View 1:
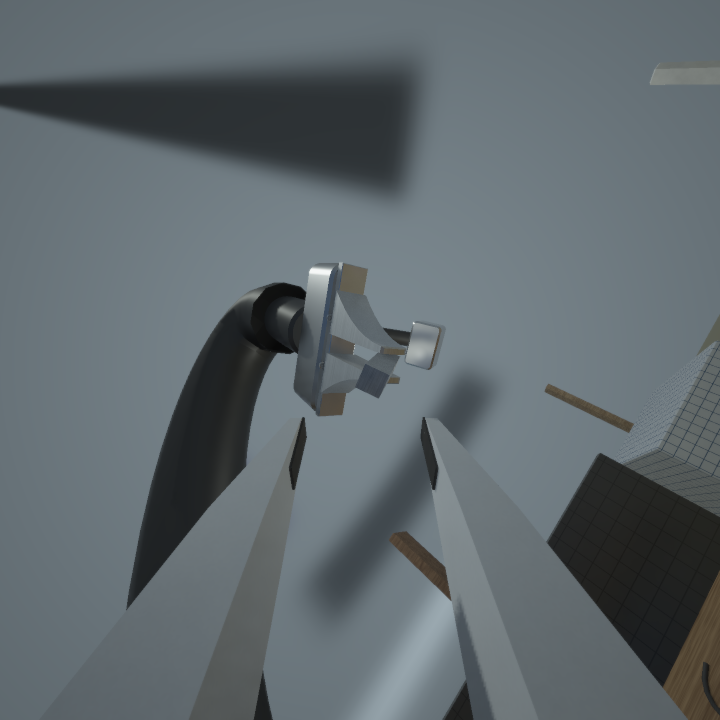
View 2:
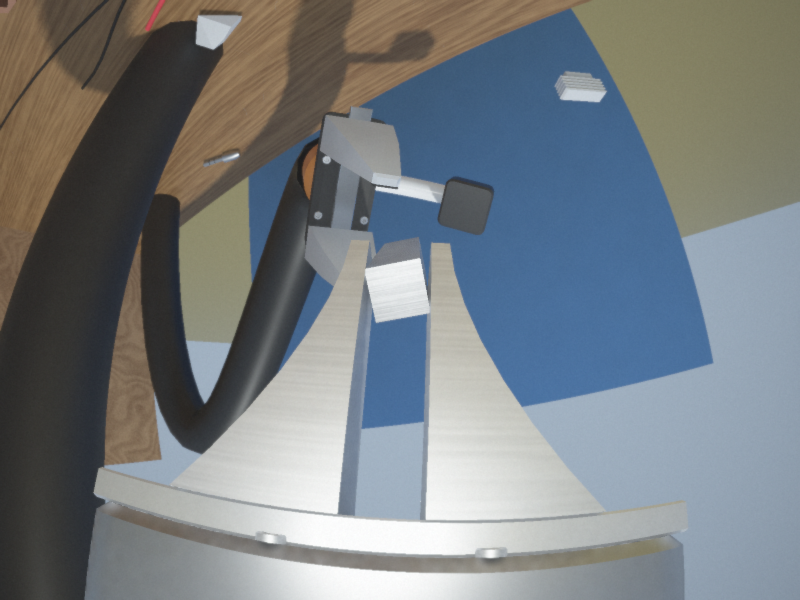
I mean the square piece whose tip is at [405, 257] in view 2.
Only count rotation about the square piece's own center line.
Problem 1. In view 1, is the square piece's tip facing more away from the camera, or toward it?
toward
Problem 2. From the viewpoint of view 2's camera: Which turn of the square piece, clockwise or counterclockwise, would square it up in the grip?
clockwise
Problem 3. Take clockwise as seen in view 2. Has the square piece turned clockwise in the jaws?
no
